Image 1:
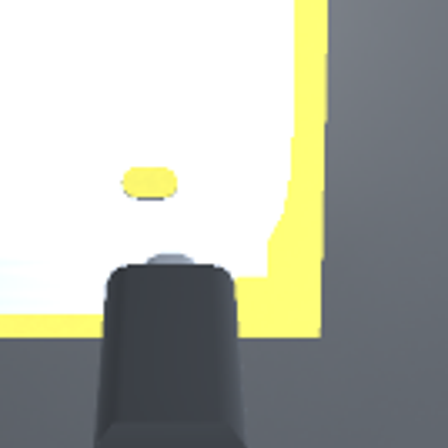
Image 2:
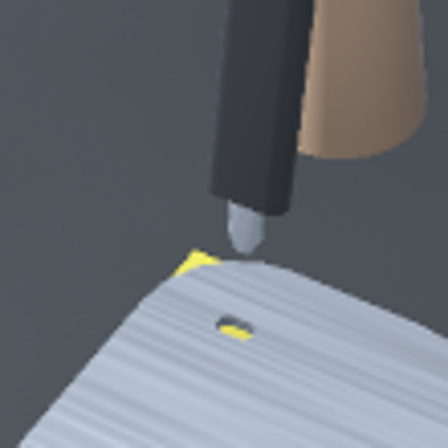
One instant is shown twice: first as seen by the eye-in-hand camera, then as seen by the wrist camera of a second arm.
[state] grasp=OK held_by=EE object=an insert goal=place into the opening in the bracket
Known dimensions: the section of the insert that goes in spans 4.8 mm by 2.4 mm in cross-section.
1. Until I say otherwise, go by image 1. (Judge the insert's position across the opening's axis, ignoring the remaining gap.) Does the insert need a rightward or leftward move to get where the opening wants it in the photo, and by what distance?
Leftward, 2.0 mm
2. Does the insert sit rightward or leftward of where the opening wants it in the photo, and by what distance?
Rightward, 2.0 mm
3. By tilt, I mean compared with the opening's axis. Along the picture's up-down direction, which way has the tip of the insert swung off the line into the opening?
Upward
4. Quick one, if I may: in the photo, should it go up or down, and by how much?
Up, 5.8 mm
